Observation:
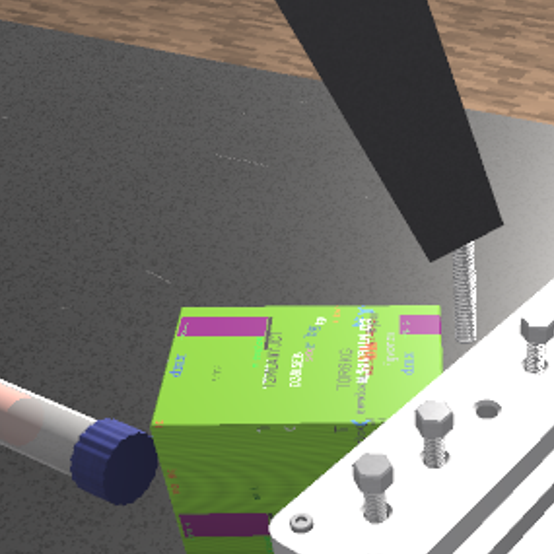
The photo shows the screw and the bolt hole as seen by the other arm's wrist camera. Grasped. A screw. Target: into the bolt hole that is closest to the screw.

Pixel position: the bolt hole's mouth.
x=486, y=409
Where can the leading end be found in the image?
x=465, y=338
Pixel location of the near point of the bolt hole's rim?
x=486, y=416
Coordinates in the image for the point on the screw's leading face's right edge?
x=475, y=338
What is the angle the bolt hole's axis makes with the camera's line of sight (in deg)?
50°
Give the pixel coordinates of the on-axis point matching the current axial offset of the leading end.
x=490, y=329
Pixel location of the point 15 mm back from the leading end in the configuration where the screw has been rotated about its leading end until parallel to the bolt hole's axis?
x=467, y=266
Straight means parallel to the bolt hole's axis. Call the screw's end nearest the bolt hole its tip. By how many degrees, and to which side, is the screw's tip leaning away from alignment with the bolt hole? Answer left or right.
2 degrees, right
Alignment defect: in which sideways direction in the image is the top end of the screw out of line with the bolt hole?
Left
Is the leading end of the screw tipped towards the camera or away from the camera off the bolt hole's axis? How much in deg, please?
towards, 1°
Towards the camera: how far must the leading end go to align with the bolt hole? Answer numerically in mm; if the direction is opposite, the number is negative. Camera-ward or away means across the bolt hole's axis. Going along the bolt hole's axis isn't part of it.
-3.0
